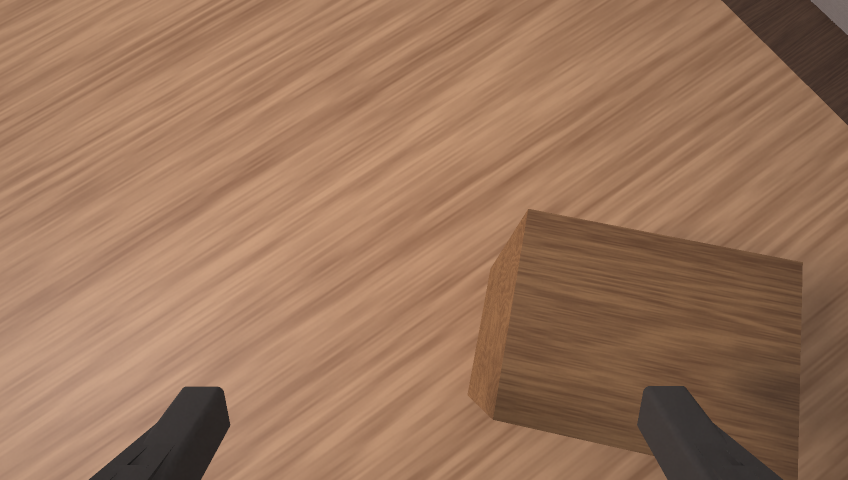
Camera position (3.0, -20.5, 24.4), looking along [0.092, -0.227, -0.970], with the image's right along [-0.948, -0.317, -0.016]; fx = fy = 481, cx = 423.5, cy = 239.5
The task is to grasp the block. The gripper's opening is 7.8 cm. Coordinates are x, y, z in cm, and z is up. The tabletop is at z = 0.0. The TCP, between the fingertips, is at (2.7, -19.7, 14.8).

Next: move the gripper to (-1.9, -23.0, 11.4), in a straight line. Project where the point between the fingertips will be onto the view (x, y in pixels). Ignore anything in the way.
(638, 327)

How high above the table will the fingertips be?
11.4 cm

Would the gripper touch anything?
No.
